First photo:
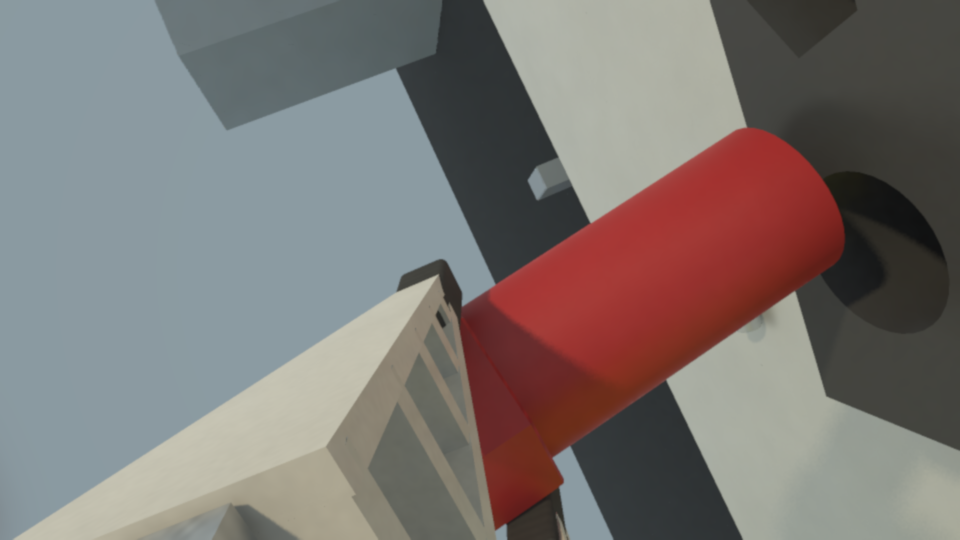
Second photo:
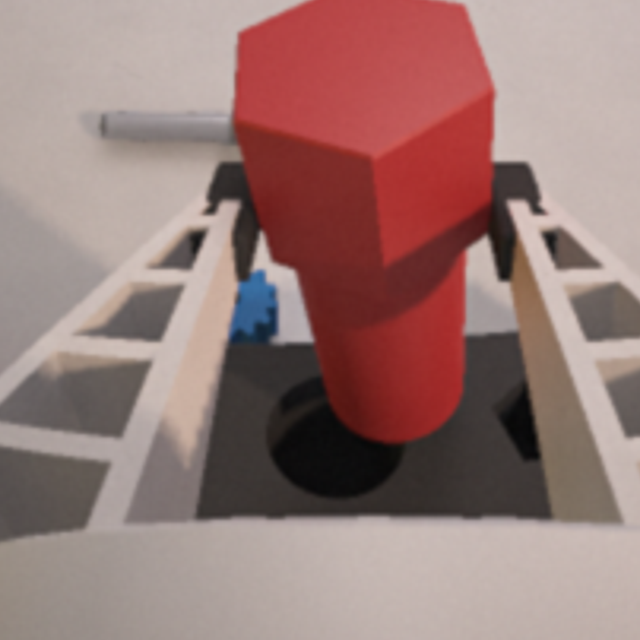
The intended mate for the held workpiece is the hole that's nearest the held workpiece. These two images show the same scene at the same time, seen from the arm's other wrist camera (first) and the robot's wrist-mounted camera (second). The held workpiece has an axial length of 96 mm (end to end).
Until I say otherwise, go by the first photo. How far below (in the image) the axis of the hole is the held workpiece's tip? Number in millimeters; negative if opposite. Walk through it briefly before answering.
Tip at [777, 199], hole at [869, 253]
Gap along the axis ≈ 8.4 mm
Pushed straight in, it lands at [813, 183]
Its miss has a component of 87.4 px up in the image
Scale that way ≈ 5.33 px/mm
Offset = 87.4 / 5.33 = 16.4 mm
So: -16.4

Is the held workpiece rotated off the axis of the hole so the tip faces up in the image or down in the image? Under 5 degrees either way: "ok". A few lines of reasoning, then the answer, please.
Tip at [777, 199]
50 mm back along its center line: [564, 342]
If it were straight, that would be at [548, 304]
The difference has a component of 39.7 px down in the image
At about 5.54 px/mm, that's 39.7 / 5.54 = 7.2 mm
Its back end leans asin(7.2 / 50) = 8° that way, so its tip points up in the image
So: up

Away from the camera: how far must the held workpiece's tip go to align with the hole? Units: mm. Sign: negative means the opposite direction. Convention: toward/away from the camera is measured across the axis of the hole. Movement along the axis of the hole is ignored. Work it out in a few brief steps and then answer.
The first photo: tip at [777, 199], hole at [869, 253]
The second photo: tip at [394, 381], hole at [336, 434]
Let g be the gap along the axis, d the offset away from the first photo's camera, and s the offset downward in the first photo
s ≈ -16.4 mm
In the first photo it looks 8.4 mm out along the axis: 0.8 g + 0.6 d + 0.04 s = 8.4
In the second photo it looks 11.7 mm across the axis (right is positive): -0.54 d - 0.84 s = 11.7
Solving: g = 8.4 mm, d = 3.8 mm
So: -3.8

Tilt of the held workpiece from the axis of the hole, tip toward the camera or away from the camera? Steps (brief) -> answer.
If it were straight, the held workpiece would be seen about 56° from end-on
It's seen about 61° from end-on
Its back end leans 61 - 56 = 5° away from the camera, so its tip points toward the camera
So: toward
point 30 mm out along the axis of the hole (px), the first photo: [734, 319]
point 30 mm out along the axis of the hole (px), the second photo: [344, 378]
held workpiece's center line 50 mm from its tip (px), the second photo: [379, 254]
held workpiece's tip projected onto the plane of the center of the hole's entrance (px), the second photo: [390, 396]

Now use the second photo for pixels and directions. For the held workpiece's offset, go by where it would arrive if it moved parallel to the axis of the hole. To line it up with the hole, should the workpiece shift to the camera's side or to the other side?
the camera's side
